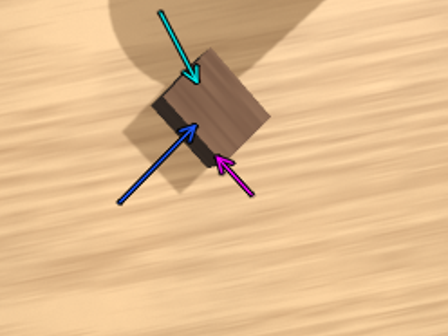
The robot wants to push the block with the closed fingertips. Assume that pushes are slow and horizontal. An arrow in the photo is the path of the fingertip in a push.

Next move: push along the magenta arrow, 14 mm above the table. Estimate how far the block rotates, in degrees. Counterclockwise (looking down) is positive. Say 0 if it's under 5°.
-13
